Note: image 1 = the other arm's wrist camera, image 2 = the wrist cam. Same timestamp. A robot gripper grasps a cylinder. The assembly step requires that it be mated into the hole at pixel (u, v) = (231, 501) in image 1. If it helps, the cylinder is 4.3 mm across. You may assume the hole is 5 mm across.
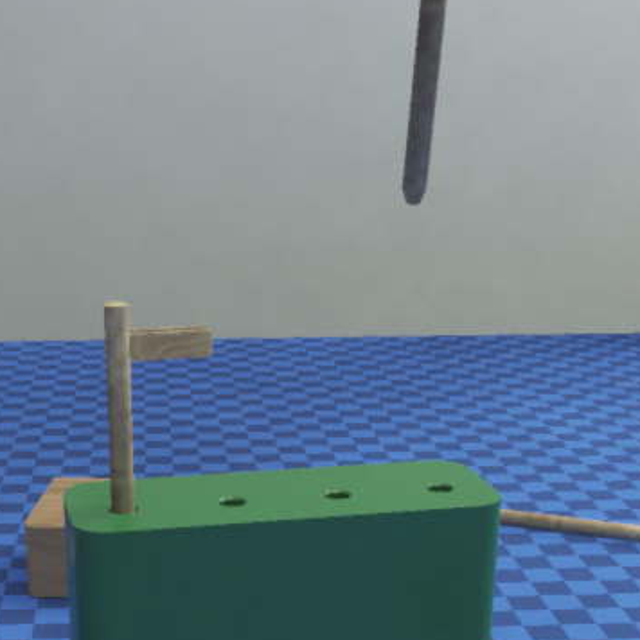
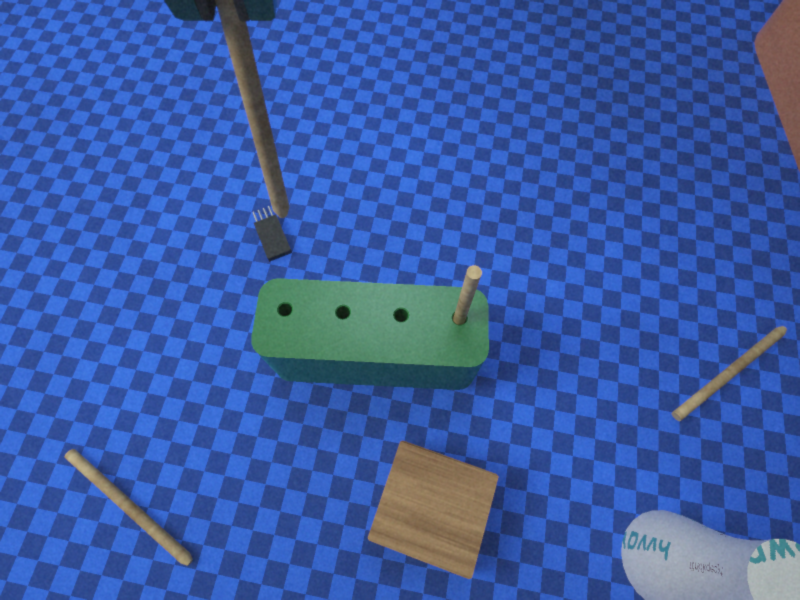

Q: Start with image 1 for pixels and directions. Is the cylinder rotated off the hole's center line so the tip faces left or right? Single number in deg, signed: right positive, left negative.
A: -2
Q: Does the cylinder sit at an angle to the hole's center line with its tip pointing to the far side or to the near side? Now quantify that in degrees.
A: Far side, 11 deg
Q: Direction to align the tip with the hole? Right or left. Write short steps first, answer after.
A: Tip at (412, 202), hole at (231, 501)
Gap along the axis ≈ 55.6 mm
Pushed straight in, it lands at (399, 500)
Its miss has a component of 167.3 px right
Scale that way ≈ 5.24 px/mm
Offset = 167.3 / 5.24 = 31.9 mm
Final answer: Left
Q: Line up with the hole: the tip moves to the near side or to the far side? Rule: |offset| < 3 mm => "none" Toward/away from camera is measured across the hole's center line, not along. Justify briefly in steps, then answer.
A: Image 1: tip at (412, 202), hole at (231, 501)
Image 2: tip at (282, 214), hole at (401, 314)
Let g be the gap along the axis, d the offset away from image 1's camera, and s the offset to the right in image 1
s ≈ 31.9 mm
In image 1 it looks 52.7 mm out along the axis: 0.95 g + 0.33 d - 0.02 s = 52.7
In image 2 it looks 26.1 mm out along the axis: 0.34 g - 0.89 d + 0.29 s = 26.1
Solving: g = 55.4 mm, d = 2.2 mm
Final answer: none
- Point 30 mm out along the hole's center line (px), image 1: (231, 346)
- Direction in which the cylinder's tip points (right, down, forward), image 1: [-0.03, 0.84, 0.54]
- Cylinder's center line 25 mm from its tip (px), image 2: (263, 136)
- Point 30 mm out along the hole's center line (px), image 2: (401, 280)
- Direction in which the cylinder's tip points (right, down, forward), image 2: [-0.02, 0.54, 0.84]
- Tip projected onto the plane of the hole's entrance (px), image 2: (315, 295)
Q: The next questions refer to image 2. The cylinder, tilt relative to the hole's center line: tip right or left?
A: Left
